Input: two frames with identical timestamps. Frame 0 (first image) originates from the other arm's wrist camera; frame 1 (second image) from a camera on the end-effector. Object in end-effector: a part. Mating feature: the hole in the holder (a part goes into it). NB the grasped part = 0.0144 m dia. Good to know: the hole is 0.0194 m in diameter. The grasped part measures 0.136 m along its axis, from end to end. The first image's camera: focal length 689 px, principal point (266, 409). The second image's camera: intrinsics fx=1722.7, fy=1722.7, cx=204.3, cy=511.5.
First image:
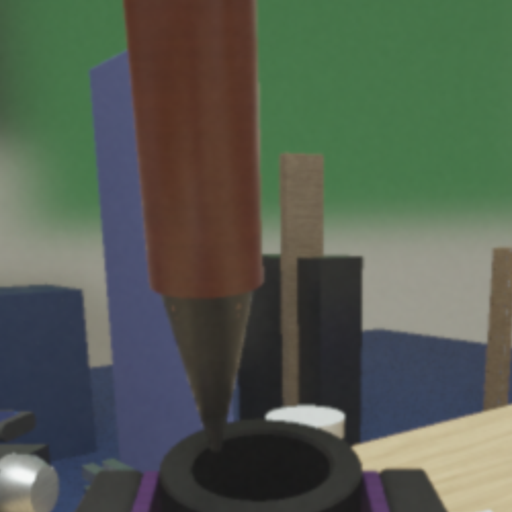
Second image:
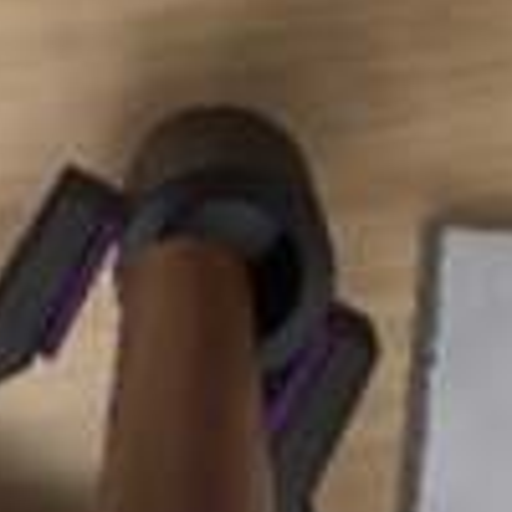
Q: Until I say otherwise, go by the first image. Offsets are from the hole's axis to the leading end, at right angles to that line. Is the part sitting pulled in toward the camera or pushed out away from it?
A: Pushed out away from the camera, 2 mm.

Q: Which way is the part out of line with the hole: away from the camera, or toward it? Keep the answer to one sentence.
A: It is out of line away from the camera.

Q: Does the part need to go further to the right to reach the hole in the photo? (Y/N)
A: Y

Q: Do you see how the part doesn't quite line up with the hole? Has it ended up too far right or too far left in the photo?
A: It's ended up too far left.
